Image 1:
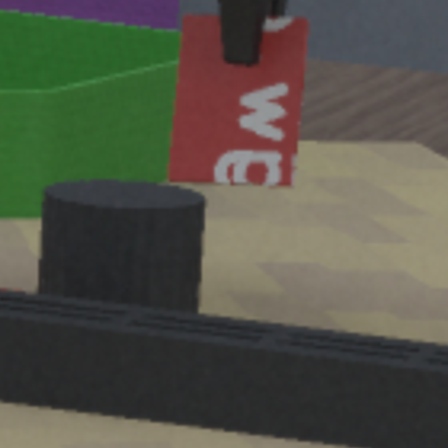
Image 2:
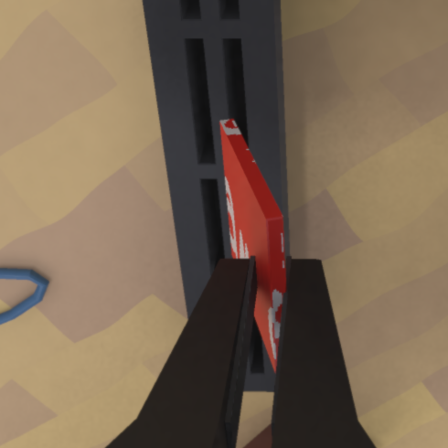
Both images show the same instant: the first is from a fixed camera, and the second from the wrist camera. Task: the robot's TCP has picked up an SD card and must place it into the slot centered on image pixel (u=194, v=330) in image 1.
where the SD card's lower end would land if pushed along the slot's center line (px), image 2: (248, 114)
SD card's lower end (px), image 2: (232, 189)
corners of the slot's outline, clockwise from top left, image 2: (184, 38), (202, 39), (215, 164), (198, 163)
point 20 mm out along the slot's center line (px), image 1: (201, 224)

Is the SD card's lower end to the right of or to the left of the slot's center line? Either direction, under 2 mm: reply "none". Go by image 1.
right

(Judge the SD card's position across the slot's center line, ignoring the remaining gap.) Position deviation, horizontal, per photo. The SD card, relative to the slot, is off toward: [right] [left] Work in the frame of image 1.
Right
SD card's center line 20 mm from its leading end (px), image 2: (259, 252)
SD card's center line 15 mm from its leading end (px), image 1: (238, 105)
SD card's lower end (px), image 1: (230, 184)
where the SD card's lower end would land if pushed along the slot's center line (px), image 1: (221, 323)
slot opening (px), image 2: (200, 104)

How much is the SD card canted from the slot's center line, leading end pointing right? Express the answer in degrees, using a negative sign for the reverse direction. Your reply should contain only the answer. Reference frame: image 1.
-2
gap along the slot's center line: 26.6 mm
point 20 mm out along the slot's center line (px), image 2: (183, 158)

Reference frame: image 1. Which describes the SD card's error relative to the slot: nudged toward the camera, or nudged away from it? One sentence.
It's nudged away from the camera.

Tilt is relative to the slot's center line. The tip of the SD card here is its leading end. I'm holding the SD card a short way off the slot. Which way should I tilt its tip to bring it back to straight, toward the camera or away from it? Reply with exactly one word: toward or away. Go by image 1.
away

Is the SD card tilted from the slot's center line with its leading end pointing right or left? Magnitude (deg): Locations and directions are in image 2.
left, 15°

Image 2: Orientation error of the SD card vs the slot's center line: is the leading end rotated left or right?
left
